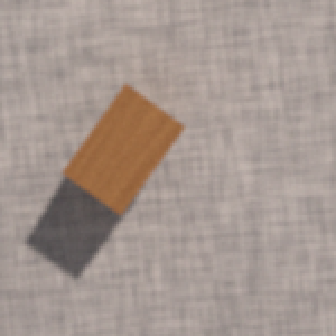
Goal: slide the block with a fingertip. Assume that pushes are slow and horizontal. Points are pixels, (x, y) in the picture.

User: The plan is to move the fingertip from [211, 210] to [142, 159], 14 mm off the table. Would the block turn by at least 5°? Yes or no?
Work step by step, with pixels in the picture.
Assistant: In the picture, it goes mostly left.
The center of mass is at [124, 147].
The push's line passes through the center of mass.
Pushing left, through the center of mass, slides it with almost no turn.
Answer: No
